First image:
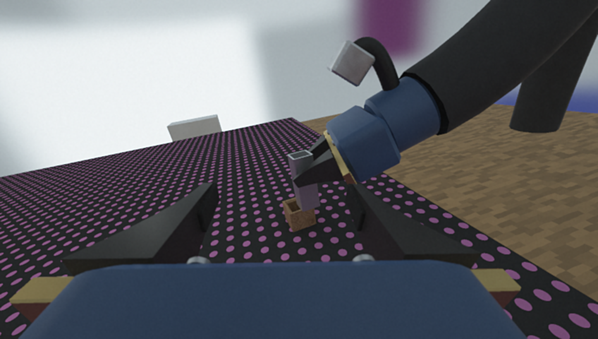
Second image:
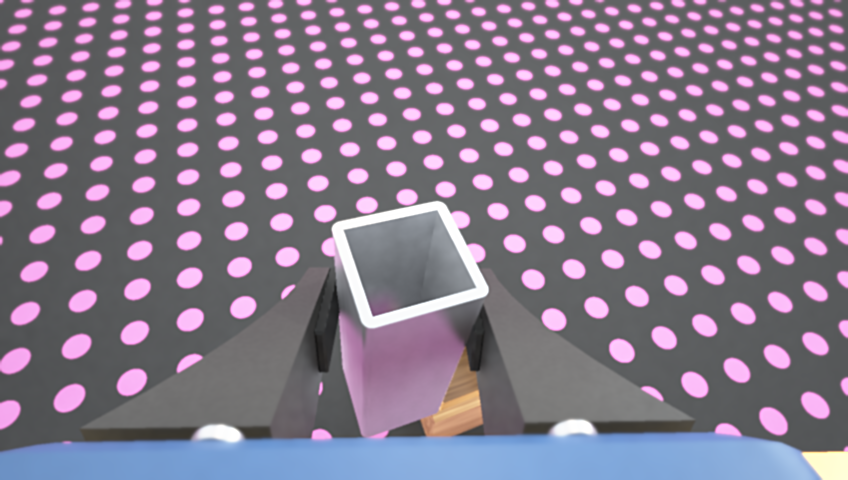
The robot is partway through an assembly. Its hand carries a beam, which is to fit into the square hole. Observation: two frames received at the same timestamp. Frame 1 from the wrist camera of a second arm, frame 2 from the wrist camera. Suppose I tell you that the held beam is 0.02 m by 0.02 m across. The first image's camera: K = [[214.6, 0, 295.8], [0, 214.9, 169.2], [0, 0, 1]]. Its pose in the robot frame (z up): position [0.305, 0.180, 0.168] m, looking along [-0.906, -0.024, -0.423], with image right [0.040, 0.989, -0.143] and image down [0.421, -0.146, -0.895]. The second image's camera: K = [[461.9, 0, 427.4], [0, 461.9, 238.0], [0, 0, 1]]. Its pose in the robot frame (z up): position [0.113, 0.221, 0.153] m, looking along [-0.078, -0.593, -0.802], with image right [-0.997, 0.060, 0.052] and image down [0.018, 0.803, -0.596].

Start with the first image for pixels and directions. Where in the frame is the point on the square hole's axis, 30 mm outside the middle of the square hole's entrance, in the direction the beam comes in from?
(293, 181)

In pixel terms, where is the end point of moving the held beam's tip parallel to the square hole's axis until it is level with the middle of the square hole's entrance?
(309, 213)

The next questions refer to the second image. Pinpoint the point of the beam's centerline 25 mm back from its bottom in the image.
(396, 343)

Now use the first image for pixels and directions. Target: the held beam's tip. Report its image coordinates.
(308, 204)

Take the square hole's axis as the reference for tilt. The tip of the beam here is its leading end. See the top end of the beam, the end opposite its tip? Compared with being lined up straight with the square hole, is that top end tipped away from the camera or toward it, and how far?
Away from the camera, 4 degrees.

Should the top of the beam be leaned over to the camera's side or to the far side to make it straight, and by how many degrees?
To the camera's side, 4 degrees.

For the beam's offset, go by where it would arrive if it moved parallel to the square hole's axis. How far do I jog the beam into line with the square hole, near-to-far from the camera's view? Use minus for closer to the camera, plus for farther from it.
+21.5 mm

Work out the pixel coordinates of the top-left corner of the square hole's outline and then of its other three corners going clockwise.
(286, 202), (302, 197), (308, 205), (292, 211)

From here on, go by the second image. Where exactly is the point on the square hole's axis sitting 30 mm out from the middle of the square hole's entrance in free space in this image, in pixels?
(477, 306)

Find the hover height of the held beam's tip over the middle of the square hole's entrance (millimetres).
11.5

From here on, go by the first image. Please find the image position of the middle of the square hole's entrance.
(297, 203)

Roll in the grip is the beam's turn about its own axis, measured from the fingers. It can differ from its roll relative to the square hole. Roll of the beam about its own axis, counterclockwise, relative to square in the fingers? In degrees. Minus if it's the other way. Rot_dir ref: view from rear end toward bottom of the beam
19

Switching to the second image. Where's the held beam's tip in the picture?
(390, 386)

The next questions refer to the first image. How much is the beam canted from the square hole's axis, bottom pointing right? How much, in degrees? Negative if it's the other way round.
1

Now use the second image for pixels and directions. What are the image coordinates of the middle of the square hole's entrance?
(463, 355)

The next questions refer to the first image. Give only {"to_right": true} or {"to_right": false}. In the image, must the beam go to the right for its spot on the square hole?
{"to_right": false}

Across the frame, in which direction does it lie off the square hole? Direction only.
right

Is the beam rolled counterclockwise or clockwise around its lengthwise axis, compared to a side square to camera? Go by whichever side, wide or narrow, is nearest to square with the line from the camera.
Counterclockwise

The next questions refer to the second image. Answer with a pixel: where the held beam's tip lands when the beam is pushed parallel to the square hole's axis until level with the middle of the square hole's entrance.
(390, 400)

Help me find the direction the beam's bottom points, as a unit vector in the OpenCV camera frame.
[-0.11, 0.61, 0.78]

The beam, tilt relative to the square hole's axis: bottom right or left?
Left
